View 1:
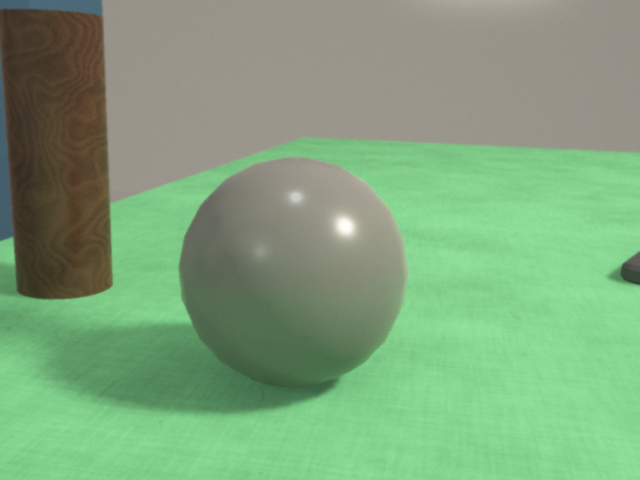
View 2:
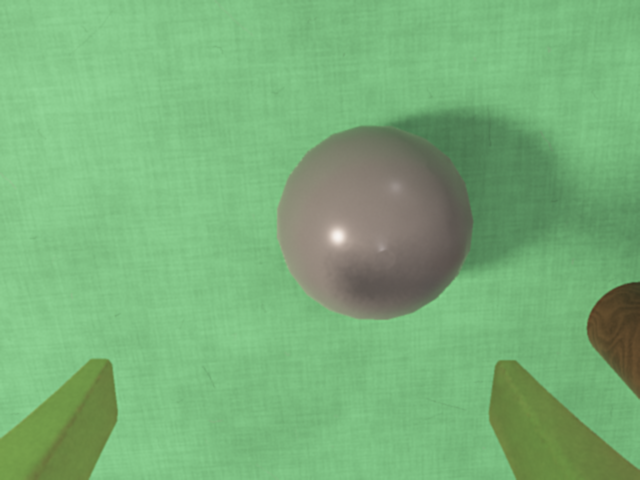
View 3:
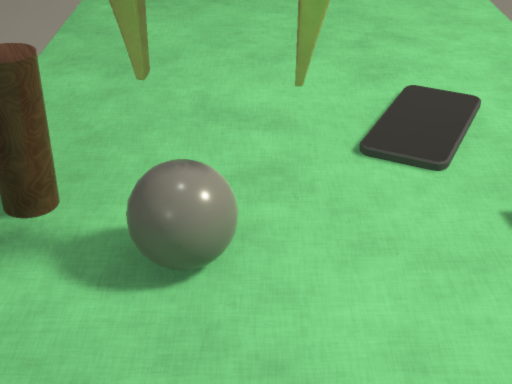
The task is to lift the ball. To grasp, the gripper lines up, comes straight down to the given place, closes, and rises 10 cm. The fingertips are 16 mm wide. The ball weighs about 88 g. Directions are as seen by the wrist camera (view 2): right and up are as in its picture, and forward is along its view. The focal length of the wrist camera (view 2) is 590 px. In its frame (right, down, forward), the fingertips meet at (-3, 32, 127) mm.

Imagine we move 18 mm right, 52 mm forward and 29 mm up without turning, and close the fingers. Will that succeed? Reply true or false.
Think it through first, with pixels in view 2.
Open fingertips: (234, 249) and (500, 251)
Their height above the table: 56 mm
Way in: clear.
The fingers overlap it by 10 mm from their tips.
They meet a corner or a slope.
That's too steep for friction to hold.
Answer: false
